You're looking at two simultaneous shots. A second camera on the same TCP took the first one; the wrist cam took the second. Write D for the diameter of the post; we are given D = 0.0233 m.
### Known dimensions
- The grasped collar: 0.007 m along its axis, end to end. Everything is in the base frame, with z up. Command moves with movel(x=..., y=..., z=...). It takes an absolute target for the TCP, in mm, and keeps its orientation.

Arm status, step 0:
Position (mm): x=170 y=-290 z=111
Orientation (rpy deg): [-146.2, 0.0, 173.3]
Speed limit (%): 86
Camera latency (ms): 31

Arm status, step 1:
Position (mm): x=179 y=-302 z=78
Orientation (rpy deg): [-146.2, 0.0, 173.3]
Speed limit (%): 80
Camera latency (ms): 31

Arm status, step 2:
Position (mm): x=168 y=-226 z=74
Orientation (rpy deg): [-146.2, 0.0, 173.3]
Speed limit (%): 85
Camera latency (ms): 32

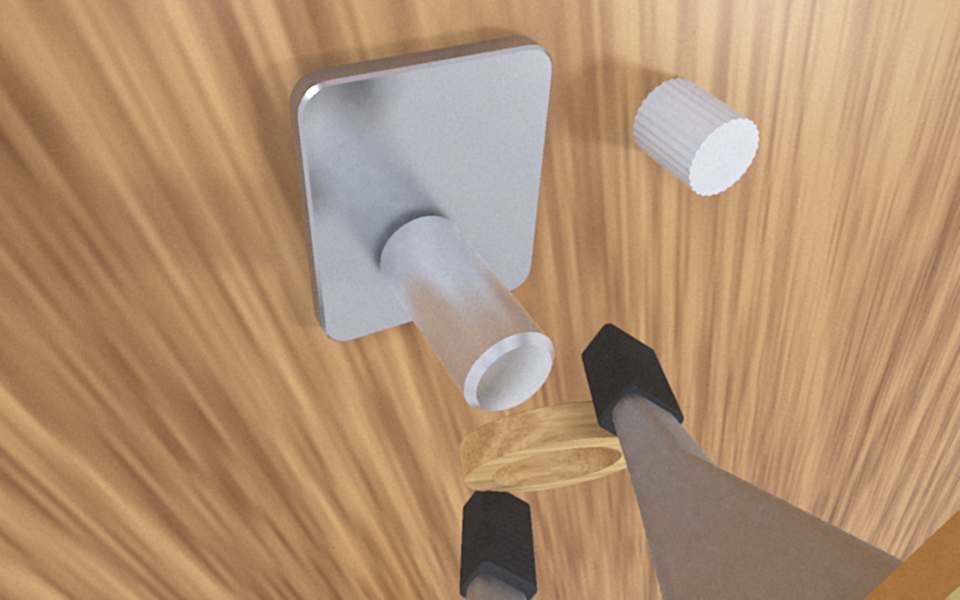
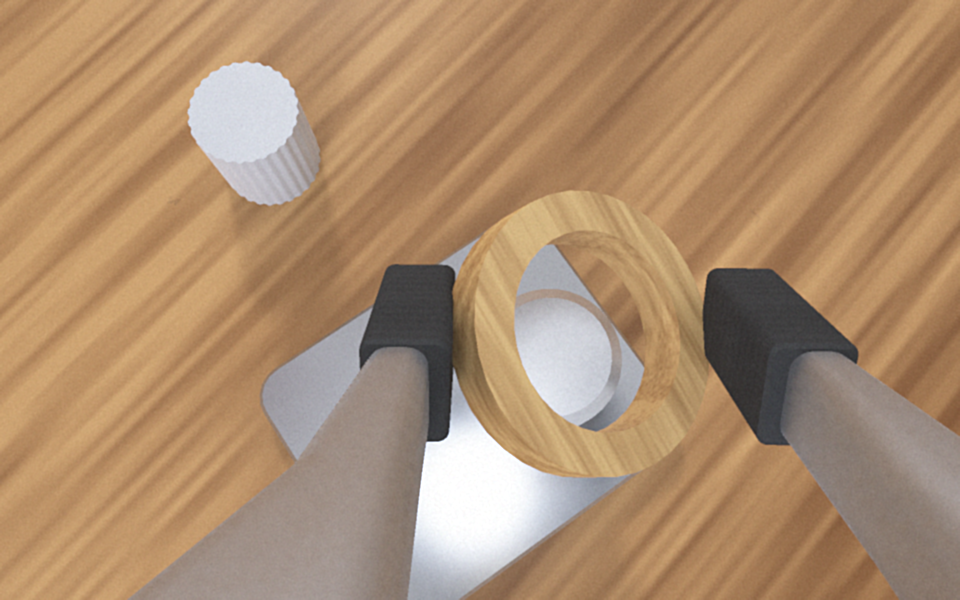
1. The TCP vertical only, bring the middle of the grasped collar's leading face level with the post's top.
movel(x=168, y=-226, z=58)
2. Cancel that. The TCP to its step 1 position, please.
movel(x=179, y=-302, z=78)
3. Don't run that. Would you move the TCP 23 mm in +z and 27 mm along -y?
movel(x=168, y=-253, z=97)
